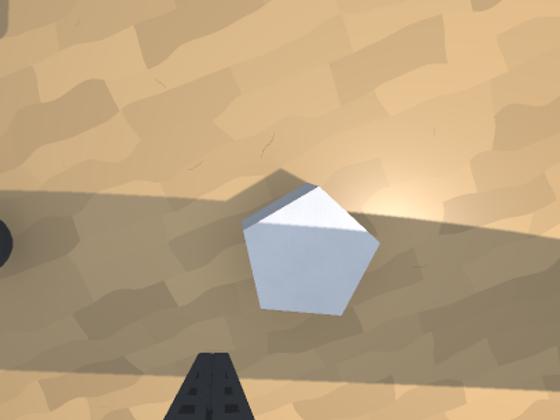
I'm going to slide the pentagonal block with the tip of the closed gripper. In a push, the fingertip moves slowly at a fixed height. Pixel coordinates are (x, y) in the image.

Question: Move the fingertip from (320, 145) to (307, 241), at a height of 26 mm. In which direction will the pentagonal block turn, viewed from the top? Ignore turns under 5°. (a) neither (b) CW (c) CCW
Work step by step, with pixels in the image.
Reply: In the image, it goes mostly down.
The center of mass is at (303, 250). Projected to the push's height, it's at (306, 254).
The push's line passes through the center of mass.
Pushing down, through the center of mass, slides it with almost no turn.
Answer: a
